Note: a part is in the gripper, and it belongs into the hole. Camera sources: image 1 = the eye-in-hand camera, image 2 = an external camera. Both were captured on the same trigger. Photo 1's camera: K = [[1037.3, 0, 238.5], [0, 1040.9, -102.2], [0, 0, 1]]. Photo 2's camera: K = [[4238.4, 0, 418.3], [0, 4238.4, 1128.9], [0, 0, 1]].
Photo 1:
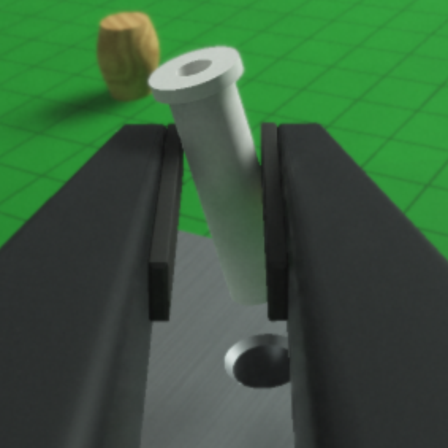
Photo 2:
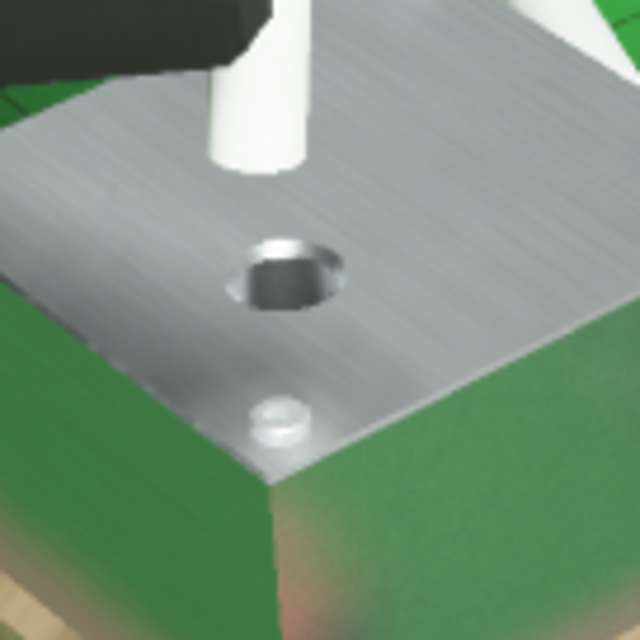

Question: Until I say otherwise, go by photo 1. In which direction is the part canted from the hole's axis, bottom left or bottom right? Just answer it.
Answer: right
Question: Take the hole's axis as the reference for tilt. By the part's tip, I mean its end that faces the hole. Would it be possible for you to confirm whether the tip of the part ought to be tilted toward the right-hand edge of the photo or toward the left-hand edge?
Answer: It ought to be tilted toward the left-hand edge.
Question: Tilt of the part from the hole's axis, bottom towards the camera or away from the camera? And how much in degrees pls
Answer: towards, 1 degree
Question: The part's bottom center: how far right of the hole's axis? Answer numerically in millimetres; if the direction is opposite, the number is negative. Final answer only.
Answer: 0
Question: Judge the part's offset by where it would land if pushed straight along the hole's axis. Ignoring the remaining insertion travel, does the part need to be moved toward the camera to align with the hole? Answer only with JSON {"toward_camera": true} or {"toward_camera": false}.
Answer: {"toward_camera": false}
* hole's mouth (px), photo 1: (265, 360)
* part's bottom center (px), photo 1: (261, 284)
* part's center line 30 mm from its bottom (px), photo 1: (199, 86)
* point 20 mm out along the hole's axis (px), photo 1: (254, 233)
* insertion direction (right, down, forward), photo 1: [0.08, 0.97, 0.23]
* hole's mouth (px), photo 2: (284, 275)
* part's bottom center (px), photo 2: (255, 152)
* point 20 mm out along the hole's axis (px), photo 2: (270, 89)
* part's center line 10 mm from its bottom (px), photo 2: (259, 47)
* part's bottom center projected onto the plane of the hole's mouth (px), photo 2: (265, 274)
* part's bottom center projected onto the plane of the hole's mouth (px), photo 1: (268, 368)
